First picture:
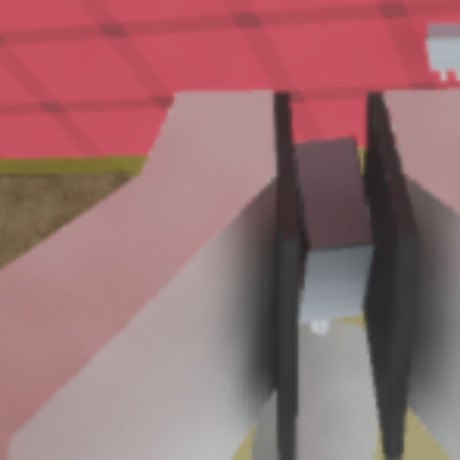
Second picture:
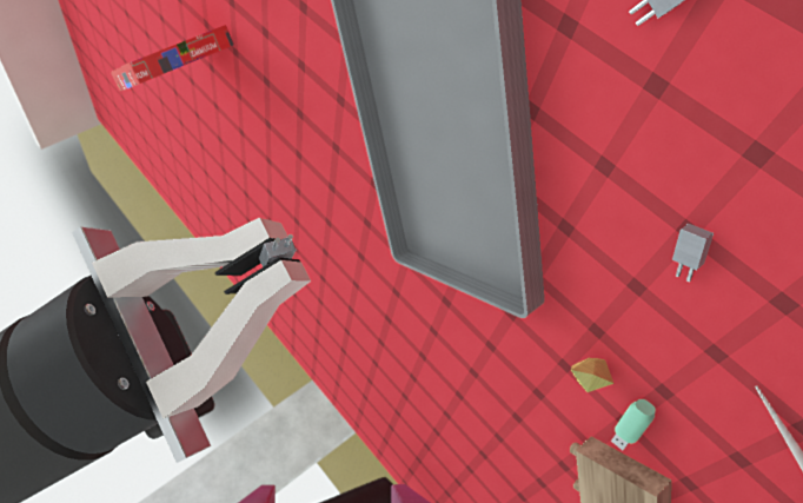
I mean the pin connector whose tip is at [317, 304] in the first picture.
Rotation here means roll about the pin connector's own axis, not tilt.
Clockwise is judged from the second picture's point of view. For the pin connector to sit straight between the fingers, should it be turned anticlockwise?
Yes
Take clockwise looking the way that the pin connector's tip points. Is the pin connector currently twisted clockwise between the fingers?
No
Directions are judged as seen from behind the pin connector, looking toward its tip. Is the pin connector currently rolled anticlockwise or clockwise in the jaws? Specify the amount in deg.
7° anticlockwise
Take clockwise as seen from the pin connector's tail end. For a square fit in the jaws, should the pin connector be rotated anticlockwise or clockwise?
Clockwise
